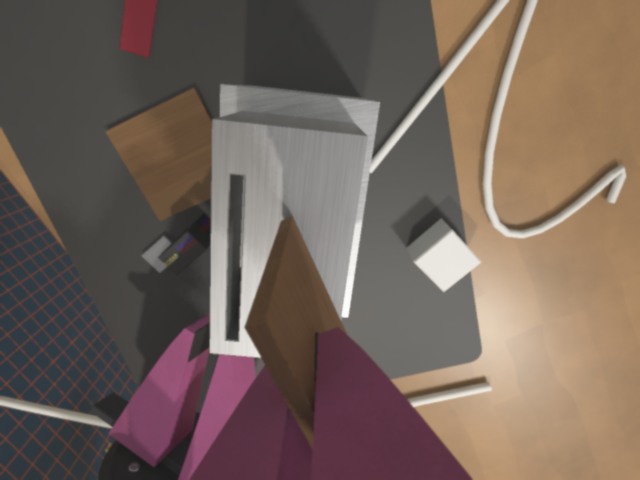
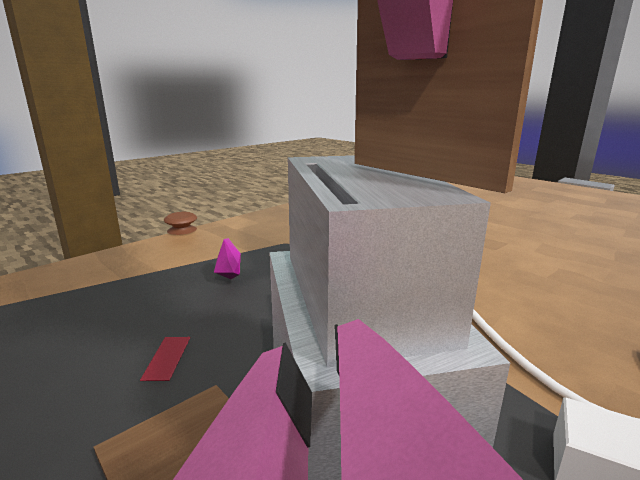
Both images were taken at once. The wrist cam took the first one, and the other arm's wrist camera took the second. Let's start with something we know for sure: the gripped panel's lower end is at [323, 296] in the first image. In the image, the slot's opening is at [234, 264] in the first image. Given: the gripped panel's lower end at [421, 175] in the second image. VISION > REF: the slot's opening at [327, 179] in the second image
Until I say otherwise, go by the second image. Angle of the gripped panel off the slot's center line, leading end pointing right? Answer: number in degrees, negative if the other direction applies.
1
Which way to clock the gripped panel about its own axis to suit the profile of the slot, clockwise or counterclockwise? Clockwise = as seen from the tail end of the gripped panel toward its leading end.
clockwise
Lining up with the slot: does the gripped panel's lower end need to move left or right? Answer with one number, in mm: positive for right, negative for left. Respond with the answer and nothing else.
-31.9
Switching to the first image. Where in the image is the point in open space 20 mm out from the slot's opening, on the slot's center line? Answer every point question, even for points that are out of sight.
[220, 292]
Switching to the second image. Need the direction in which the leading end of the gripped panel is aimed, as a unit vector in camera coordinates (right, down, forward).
[0.01, 0.93, 0.36]
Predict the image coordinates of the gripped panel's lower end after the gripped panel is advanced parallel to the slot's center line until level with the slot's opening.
[421, 180]
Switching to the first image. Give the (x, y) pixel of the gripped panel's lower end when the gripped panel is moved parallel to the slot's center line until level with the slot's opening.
[323, 293]
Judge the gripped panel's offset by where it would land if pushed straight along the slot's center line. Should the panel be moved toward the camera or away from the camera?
toward the camera
